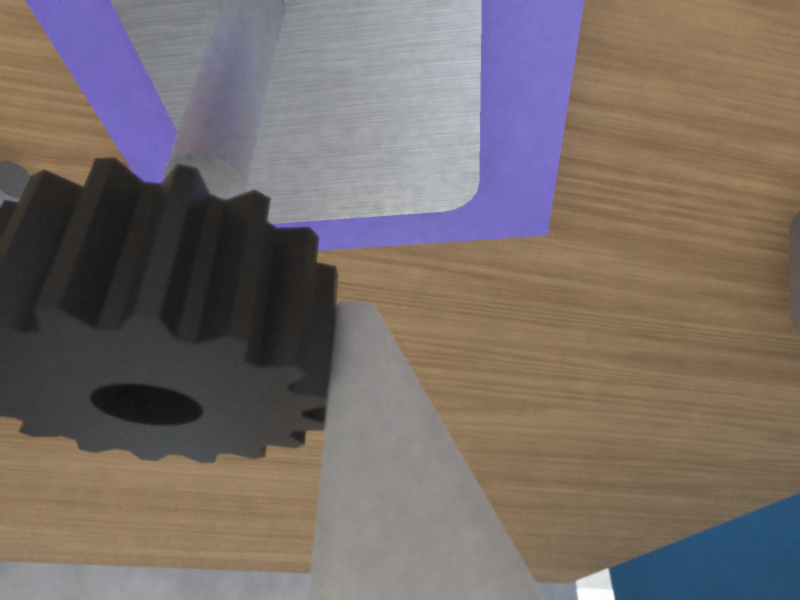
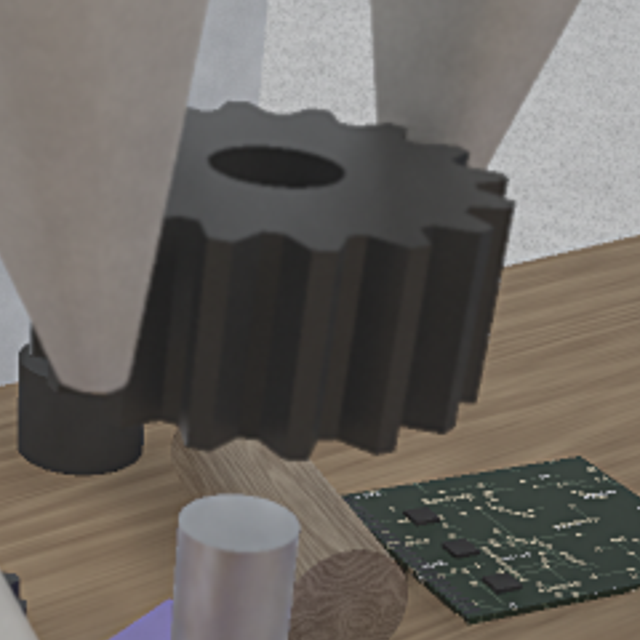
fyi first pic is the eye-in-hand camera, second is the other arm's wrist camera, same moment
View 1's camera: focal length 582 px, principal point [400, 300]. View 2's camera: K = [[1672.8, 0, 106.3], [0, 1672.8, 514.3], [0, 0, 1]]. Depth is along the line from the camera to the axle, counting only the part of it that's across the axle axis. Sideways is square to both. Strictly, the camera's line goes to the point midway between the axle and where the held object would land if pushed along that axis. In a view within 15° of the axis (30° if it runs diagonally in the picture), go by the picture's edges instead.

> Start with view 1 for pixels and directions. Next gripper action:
It's lined up and straight, so push it straight on.
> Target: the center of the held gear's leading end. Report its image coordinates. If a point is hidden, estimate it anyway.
[180, 276]
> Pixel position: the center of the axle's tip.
[205, 184]
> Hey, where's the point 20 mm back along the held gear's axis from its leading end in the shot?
[148, 404]
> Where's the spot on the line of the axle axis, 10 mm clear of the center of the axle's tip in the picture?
[193, 229]
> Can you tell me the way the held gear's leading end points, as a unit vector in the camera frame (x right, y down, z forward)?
[0.00, -0.84, 0.55]
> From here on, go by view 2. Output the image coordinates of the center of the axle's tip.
[239, 522]
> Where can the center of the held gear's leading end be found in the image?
[252, 357]
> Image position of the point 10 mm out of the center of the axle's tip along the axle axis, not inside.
[246, 438]
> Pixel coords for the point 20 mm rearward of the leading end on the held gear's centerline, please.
[276, 168]
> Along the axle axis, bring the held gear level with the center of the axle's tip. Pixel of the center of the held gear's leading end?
[238, 521]
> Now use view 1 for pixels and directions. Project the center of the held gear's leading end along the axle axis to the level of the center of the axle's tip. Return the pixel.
[205, 183]
